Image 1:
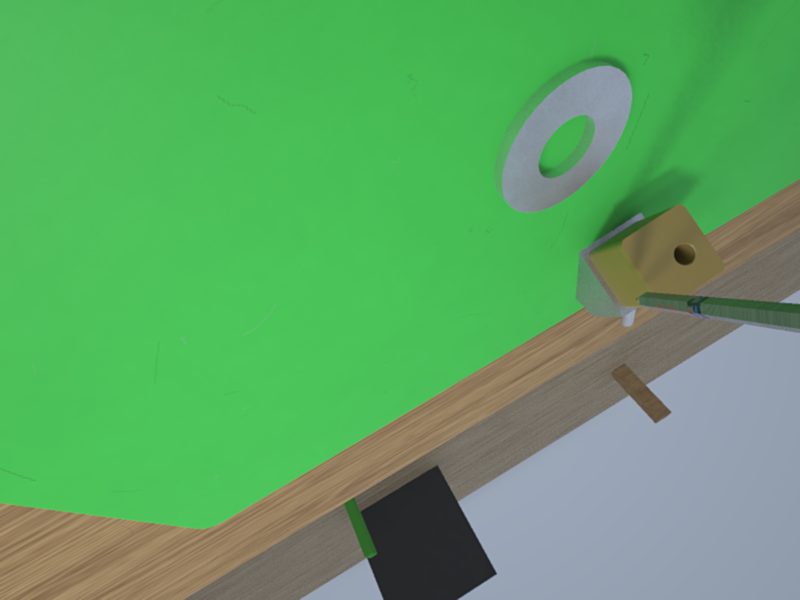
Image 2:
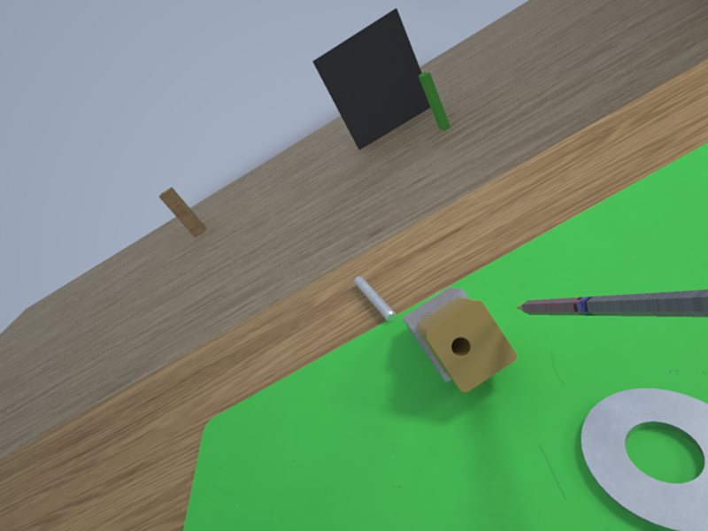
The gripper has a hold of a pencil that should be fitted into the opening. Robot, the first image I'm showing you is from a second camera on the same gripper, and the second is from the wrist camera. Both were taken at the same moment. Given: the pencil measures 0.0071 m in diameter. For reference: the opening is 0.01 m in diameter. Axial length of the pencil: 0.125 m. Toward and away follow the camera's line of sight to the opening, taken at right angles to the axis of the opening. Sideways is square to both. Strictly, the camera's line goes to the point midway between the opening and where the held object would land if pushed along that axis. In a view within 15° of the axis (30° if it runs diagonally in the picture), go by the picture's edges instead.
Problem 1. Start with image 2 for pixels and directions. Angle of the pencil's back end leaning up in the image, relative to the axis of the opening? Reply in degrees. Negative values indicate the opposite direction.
7
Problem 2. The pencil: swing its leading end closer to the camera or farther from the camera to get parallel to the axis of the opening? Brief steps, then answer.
Leading end at (517, 307)
50 mm back along its center line: (586, 306)
If it were straight, that would be at (574, 318)
The difference has a component of 8.5 px farther from the camera
At about 2.73 px/mm, that's 8.5 / 2.73 = 3.1 mm
Its back end leans asin(3.1 / 50) = 4° that way, so its leading end points closer to the camera
Final answer: farther
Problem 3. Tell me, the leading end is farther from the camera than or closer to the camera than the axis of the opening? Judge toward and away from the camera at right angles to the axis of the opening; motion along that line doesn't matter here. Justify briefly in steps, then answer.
Image 2: leading end at (517, 307), opening at (461, 347)
Image 1: leading end at (636, 299), opening at (685, 254)
Let g be the gap along the axis, d the offset away from image 2's camera, and s the offset downward in image 2
s ≈ -29.5 mm
In image 2 it looks 11.9 mm out along the axis: 0.3 g + 0.93 d + 0.22 s = 11.9
In image 1 it looks -21.4 mm out along the axis: 0.55 g - 0.69 d + 0.46 s = -21.4
Solving: g = 7.5 mm, d = 17.3 mm
Final answer: farther
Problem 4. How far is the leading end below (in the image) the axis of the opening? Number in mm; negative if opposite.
-29.5
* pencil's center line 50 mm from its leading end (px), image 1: (702, 306)
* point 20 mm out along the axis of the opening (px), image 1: (716, 247)
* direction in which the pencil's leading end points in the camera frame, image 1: [0.12, -0.05, 0.99]
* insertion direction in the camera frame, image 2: [0.02, 0.04, 1.00]
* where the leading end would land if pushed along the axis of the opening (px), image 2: (511, 306)
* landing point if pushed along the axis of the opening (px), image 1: (628, 299)
